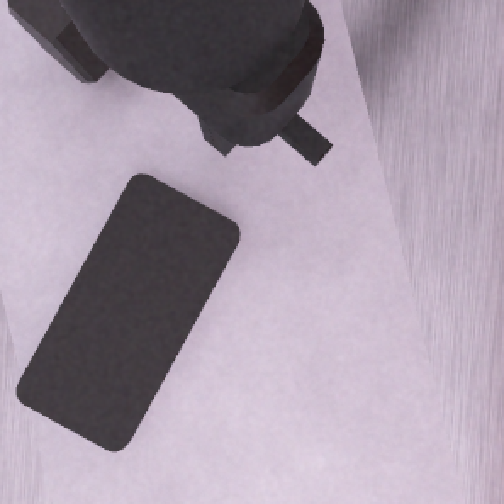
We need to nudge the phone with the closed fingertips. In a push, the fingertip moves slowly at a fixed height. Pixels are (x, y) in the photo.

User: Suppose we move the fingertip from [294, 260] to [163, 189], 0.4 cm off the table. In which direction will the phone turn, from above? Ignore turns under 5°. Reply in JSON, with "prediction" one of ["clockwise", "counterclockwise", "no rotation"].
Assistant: {"prediction": "counterclockwise"}
